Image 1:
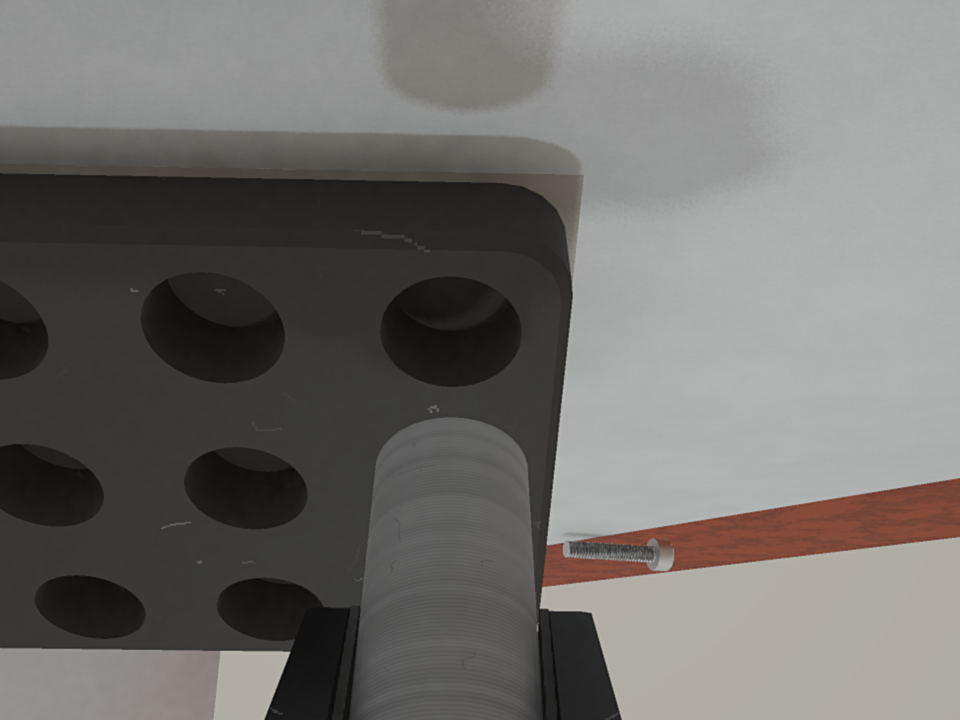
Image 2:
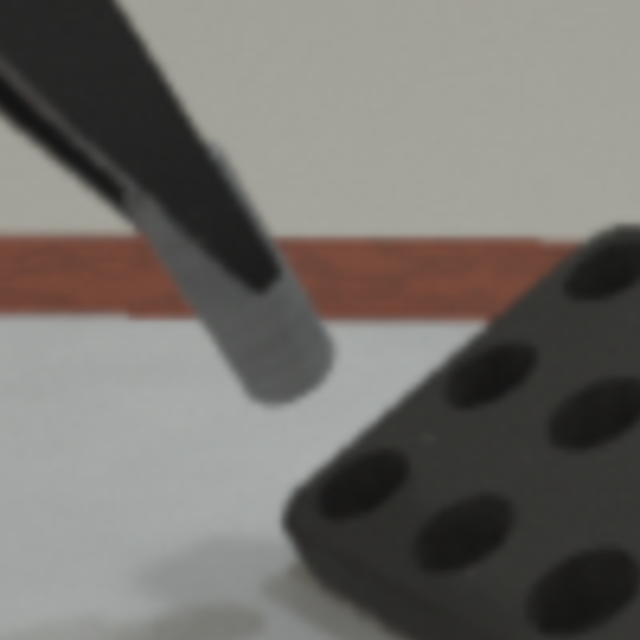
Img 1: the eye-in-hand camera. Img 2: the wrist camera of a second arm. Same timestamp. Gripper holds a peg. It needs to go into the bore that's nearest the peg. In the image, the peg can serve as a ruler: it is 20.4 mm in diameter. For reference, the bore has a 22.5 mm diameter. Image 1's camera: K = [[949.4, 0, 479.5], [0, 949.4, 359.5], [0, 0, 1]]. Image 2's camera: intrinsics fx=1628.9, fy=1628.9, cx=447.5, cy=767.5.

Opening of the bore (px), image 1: (451, 334)
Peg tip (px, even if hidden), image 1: (451, 461)
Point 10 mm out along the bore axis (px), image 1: (449, 376)
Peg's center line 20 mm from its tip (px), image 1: (449, 583)
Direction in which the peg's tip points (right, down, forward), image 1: [-0.01, -0.64, 0.77]
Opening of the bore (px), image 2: (362, 484)
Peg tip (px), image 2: (296, 379)
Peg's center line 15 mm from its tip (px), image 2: (259, 318)
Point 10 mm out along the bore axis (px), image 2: (341, 447)
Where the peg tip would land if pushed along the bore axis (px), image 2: (359, 484)
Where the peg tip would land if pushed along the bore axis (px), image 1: (456, 332)

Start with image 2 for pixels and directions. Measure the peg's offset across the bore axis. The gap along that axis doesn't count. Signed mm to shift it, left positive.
-0.7 mm

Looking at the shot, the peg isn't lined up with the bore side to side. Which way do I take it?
Right
